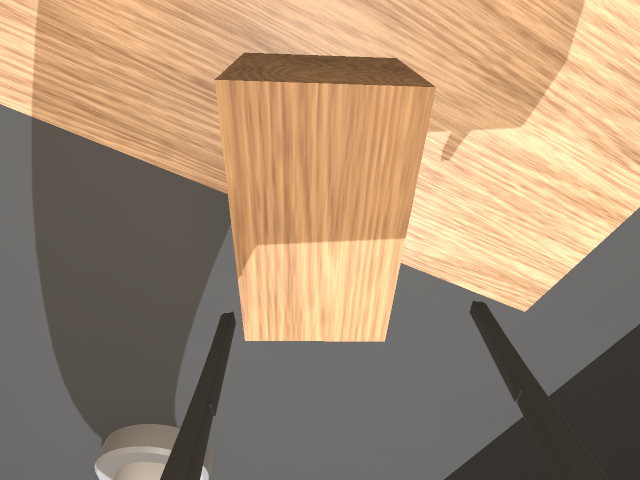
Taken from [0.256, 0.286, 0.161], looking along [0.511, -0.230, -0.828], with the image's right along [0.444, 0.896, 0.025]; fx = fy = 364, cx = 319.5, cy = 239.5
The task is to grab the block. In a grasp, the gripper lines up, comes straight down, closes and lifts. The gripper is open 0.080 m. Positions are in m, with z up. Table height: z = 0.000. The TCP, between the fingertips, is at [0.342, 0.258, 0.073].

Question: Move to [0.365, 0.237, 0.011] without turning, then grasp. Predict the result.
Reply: It's held firmly, and lifts cleanly.
